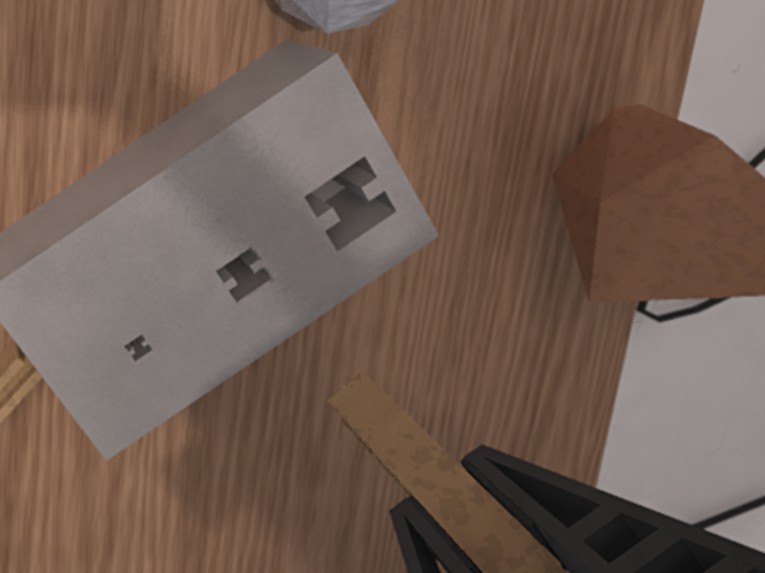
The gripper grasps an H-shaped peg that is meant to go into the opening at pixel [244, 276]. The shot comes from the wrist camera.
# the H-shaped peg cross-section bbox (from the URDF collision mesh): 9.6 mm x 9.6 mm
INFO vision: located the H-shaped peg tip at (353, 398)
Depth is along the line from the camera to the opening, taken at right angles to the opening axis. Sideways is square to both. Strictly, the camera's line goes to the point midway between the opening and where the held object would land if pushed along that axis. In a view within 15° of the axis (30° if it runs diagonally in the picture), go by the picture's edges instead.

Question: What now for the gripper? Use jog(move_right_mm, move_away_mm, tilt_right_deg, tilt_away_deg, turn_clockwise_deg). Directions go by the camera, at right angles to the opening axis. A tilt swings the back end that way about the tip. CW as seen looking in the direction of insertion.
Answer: jog(0.0, -14.1, -2, -8, 2)

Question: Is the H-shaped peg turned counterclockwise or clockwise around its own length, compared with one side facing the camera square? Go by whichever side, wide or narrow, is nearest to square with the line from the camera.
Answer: clockwise

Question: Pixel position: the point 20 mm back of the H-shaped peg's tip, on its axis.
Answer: (430, 479)

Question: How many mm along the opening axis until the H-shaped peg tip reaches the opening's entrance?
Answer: 33.1 mm

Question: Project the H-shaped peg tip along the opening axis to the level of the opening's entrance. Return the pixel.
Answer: (276, 311)
